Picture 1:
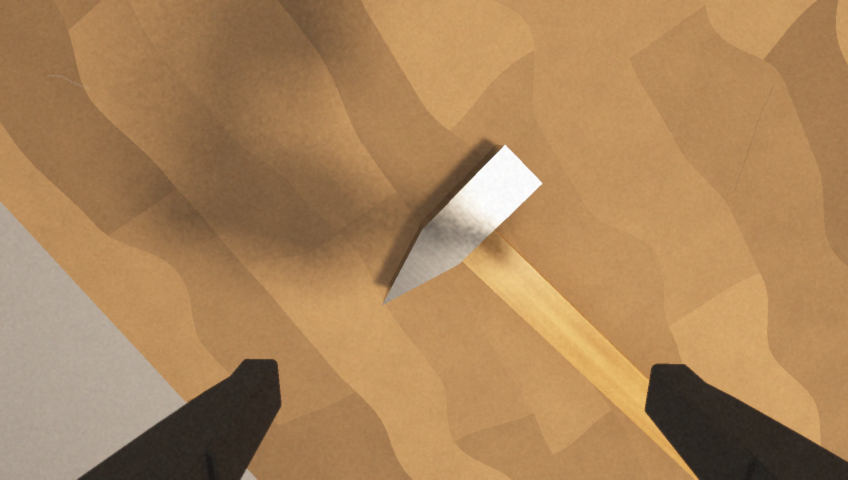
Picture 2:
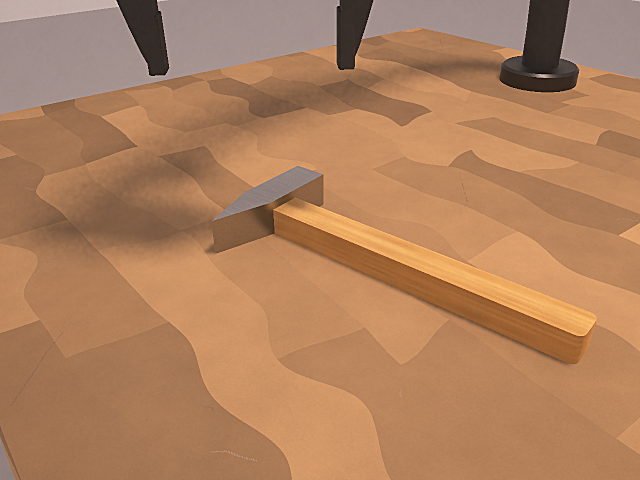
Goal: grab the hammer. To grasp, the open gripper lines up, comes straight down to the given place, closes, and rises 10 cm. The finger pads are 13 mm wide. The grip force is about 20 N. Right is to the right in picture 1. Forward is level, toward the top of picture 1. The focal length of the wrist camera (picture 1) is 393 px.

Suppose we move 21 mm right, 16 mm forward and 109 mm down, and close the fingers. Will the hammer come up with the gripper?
Yes

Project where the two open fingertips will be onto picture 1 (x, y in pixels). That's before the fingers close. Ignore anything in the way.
[390, 236] and [581, 238]
